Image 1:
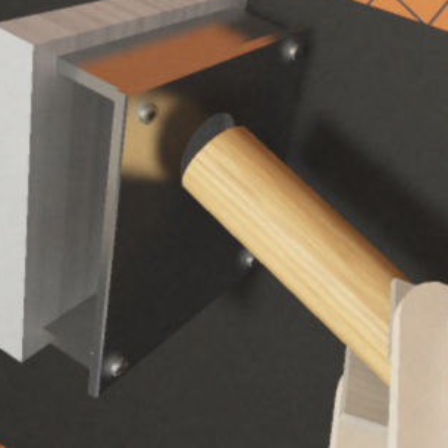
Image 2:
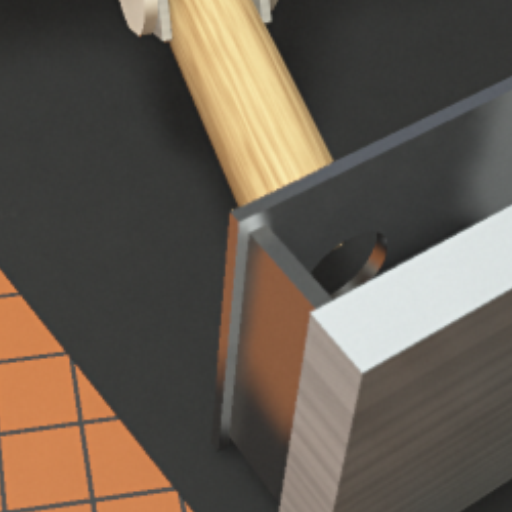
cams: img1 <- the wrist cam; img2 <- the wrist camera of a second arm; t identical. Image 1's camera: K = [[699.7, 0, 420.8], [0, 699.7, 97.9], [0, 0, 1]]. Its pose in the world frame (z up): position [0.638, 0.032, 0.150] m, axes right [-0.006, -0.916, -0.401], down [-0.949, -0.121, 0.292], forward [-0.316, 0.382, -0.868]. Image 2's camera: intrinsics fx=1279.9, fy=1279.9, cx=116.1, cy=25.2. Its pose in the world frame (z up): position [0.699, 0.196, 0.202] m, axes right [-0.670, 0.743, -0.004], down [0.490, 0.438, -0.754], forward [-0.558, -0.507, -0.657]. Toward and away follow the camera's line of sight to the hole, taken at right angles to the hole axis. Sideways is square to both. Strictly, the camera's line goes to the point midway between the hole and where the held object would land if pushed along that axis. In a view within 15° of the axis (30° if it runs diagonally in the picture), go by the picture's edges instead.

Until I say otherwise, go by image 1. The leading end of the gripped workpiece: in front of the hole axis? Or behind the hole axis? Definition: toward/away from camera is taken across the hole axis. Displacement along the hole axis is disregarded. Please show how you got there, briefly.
Image 1: tip at (215, 157), hole at (208, 149)
Image 2: tip at (308, 232), hole at (333, 262)
Let g be the gap along the axis, d the offset away from image 1's camera, and s the offset downward in image 1
s ≈ 0.9 mm
In image 1 it looks 2.1 mm out along the axis: 0.87 g + 0.49 d = 2.1
In image 2 it looks 6.2 mm out along the axis: 0.9 g - 0.44 d + 0.06 s = 6.2
Solving: g = 4.8 mm, d = -4.2 mm
So: in front
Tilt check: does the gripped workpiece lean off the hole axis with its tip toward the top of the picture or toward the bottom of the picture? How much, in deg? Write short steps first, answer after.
Tip at (215, 157)
30 mm back along its center line: (314, 251)
If it were straight, that would be at (332, 218)
The difference has a component of 37.8 px toward the bottom of the picture
At about 4.99 px/mm, that's 37.8 / 4.99 = 7.6 mm
Its back end leans asin(7.6 / 30) = 15° that way, so its tip points toward the top of the picture
So: 15° up
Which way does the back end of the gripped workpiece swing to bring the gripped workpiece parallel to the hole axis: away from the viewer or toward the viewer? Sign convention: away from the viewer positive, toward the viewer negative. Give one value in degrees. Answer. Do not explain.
-7
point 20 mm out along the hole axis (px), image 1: (282, 187)
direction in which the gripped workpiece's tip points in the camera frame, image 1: [-0.75, -0.63, 0.21]
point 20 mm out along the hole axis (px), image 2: (261, 183)
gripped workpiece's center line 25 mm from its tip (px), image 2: (256, 119)
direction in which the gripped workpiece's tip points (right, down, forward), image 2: [0.26, 0.68, -0.68]
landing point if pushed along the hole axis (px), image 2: (326, 252)
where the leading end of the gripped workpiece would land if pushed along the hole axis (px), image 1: (198, 148)
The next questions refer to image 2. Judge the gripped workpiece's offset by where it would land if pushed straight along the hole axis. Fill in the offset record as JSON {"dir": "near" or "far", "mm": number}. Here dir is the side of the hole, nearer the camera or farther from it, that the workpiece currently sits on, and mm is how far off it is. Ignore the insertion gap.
{"dir": "near", "mm": 4.3}
